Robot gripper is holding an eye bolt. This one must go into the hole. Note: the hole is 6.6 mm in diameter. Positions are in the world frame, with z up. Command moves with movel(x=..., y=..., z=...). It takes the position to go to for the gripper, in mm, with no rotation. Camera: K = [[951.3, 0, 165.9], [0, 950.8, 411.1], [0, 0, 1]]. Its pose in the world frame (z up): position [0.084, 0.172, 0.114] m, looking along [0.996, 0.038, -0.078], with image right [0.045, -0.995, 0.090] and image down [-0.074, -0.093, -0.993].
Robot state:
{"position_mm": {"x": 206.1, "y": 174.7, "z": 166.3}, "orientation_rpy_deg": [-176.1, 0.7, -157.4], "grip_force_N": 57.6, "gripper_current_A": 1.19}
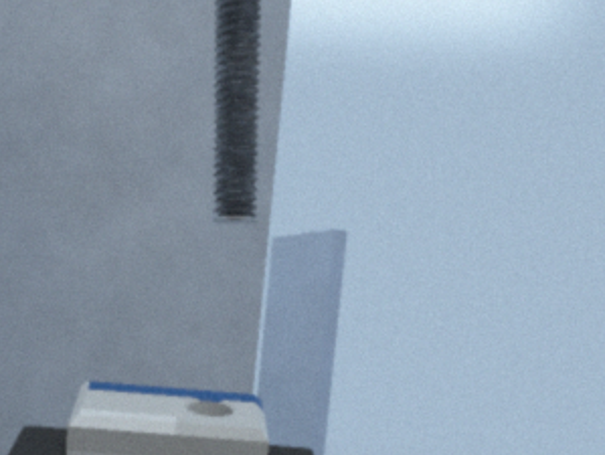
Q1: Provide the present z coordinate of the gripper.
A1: 166.3 mm
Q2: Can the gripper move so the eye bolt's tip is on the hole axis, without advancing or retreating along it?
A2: movel(x=208.1, y=175.5, z=166.9)
